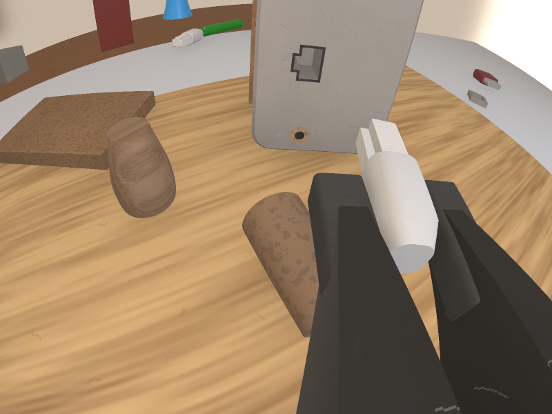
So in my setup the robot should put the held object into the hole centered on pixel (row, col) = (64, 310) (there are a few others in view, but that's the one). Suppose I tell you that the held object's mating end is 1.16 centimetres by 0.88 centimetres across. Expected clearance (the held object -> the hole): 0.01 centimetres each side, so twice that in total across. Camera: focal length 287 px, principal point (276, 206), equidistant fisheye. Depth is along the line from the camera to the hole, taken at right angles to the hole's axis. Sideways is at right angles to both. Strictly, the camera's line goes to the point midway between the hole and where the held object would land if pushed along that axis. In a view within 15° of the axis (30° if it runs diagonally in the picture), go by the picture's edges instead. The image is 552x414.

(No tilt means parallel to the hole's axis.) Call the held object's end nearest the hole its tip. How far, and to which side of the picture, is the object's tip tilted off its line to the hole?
6° to the right
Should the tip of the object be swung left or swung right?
It should be swung left.
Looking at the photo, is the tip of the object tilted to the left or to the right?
To the right.
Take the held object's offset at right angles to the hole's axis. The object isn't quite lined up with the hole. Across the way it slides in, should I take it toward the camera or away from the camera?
toward
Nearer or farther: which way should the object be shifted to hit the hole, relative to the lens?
Nearer
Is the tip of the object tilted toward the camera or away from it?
away
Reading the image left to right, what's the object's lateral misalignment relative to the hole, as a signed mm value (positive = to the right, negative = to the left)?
+9 mm
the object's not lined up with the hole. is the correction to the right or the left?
to the left
